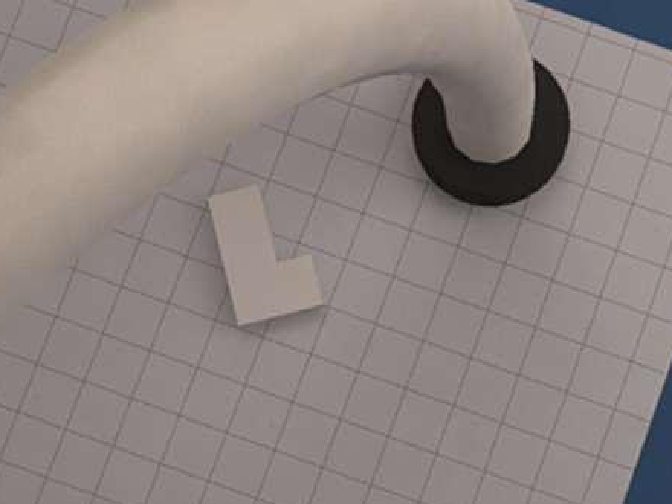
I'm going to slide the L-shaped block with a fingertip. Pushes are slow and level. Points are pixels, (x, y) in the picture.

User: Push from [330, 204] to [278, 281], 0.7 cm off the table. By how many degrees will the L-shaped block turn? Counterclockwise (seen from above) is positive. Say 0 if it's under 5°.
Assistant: -31
